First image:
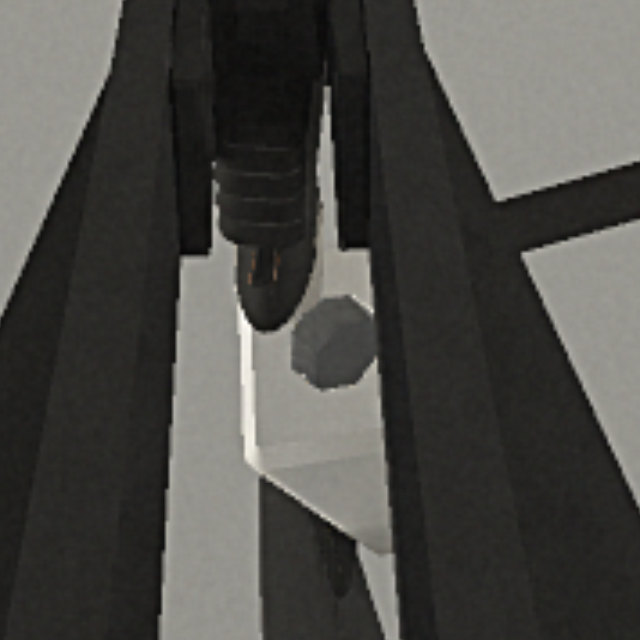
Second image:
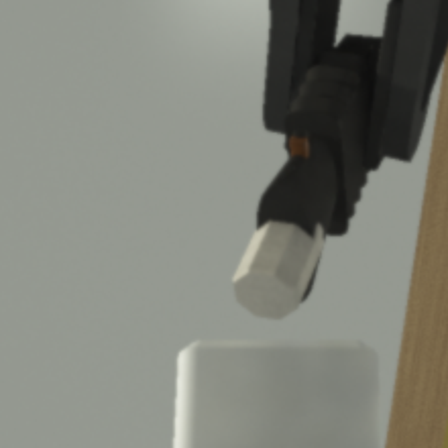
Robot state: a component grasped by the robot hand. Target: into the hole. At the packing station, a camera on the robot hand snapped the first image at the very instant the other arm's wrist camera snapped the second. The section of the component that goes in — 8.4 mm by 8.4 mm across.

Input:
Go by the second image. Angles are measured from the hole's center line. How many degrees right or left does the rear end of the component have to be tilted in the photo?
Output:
17° left.
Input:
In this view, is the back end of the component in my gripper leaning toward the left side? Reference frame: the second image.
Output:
No
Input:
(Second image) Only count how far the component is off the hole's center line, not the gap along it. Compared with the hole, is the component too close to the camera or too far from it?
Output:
Too far
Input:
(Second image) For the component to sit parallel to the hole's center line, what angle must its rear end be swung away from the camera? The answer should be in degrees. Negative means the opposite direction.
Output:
-12
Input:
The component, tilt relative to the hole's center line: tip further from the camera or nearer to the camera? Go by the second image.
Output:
Nearer
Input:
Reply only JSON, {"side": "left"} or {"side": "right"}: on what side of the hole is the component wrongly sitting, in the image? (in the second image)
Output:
{"side": "left"}
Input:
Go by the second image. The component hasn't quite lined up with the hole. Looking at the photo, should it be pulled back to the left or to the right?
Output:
It should be pulled back to the right.
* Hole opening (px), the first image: (334, 341)
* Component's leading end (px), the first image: (280, 286)
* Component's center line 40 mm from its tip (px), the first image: (271, 27)
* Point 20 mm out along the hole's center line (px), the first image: (276, 281)
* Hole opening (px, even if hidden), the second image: (277, 379)
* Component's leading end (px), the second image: (264, 296)
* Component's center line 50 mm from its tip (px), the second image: (364, 69)
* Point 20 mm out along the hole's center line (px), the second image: (278, 241)
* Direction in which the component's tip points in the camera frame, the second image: [-0.30, 0.66, -0.69]
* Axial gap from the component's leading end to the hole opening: 13 mm
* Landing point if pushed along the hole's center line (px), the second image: (263, 387)
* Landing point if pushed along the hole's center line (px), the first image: (317, 324)
